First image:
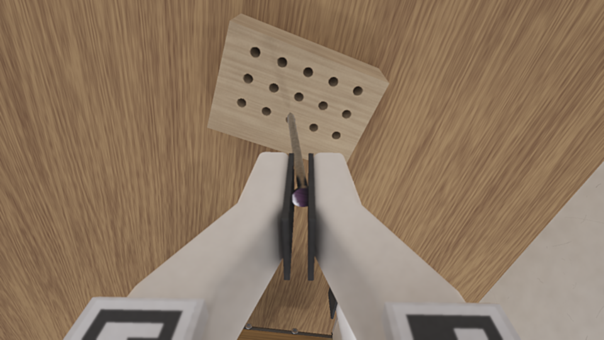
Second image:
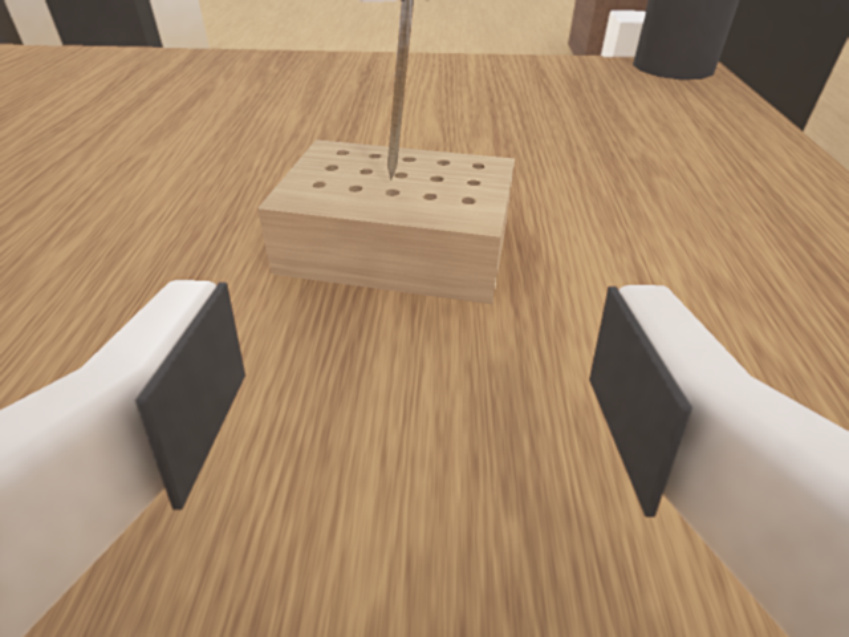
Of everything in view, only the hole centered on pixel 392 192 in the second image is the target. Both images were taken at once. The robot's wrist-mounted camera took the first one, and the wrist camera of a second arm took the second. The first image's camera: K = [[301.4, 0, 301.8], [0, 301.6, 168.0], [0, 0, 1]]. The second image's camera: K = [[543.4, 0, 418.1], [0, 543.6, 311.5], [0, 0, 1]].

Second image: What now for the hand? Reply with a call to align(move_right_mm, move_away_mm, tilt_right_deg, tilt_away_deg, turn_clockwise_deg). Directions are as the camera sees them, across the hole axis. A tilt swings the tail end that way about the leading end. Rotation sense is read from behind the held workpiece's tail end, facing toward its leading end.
align(0.3, -4.5, -7, -1, 0)

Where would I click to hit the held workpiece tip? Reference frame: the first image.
[290, 112]

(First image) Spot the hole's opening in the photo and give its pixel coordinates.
[290, 119]

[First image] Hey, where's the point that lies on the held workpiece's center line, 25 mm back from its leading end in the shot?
[294, 137]

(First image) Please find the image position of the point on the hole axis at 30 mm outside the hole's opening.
[286, 151]

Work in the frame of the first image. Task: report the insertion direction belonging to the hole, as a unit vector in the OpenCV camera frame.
[0.02, -0.55, 0.83]

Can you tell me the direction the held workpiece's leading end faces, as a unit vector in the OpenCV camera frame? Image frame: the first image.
[-0.10, -0.55, 0.83]

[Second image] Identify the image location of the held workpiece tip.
[390, 180]

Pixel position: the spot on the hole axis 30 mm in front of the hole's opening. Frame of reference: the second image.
[389, 95]

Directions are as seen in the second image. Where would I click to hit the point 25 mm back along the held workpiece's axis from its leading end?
[398, 101]

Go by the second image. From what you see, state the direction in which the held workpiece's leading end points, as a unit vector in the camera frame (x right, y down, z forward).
[-0.12, 0.76, 0.64]

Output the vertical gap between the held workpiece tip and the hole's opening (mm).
1.8

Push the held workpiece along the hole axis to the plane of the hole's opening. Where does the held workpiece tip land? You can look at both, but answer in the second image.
[391, 185]

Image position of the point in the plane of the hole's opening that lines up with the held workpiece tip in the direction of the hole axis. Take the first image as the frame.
[290, 111]

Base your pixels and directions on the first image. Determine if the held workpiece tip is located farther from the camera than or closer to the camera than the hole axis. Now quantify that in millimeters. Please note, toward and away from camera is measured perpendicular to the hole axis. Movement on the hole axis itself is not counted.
4.5 mm closer

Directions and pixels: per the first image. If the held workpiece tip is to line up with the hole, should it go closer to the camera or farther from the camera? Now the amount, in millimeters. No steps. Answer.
4.5 mm farther
